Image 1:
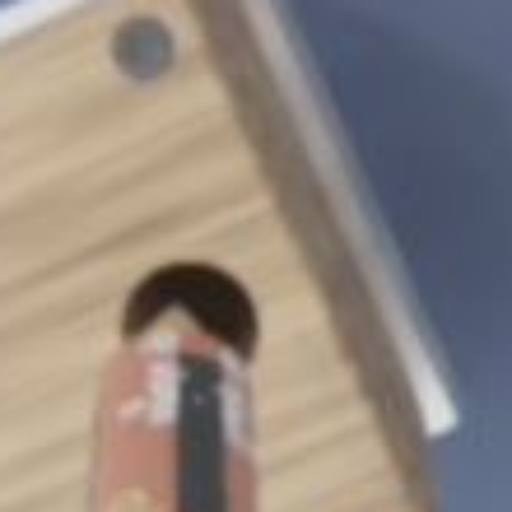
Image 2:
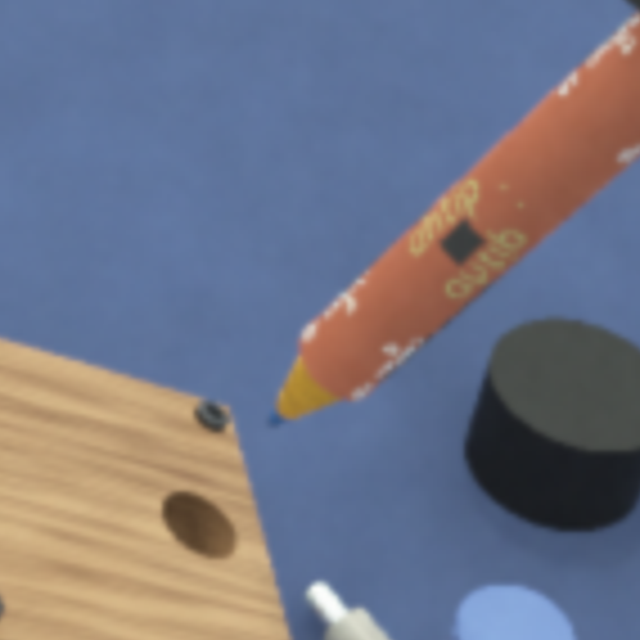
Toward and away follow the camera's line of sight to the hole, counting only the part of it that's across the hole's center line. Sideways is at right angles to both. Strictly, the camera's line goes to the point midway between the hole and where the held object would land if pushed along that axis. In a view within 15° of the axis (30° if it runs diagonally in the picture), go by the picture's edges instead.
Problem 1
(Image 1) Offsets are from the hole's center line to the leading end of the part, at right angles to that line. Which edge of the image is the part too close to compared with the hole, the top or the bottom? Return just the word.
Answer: top

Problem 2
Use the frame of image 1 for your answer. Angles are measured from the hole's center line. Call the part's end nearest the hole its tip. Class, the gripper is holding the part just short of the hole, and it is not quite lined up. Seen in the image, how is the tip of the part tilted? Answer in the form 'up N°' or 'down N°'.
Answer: up 13°

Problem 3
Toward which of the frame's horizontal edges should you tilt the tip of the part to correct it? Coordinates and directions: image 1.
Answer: Toward the bottom edge

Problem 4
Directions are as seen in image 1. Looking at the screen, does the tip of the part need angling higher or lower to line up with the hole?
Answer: Lower

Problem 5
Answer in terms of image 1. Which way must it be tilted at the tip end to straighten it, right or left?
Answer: right

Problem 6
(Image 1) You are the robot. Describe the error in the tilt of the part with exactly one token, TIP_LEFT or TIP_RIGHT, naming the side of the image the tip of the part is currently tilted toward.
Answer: TIP_LEFT
